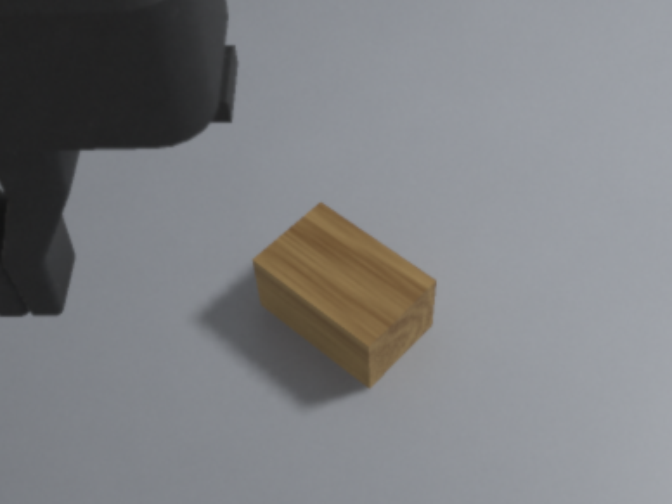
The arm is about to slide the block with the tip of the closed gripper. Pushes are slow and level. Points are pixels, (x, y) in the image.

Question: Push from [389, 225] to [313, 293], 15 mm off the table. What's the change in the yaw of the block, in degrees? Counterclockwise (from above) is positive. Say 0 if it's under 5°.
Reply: 46
